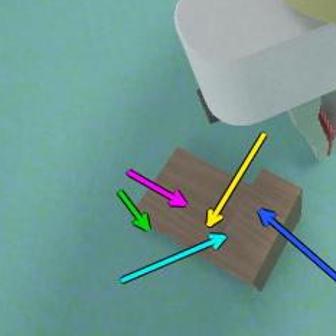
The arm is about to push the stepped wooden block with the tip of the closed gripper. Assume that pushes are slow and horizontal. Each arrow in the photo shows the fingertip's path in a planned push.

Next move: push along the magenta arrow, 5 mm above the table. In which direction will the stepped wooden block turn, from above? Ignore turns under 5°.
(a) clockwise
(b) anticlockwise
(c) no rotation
c
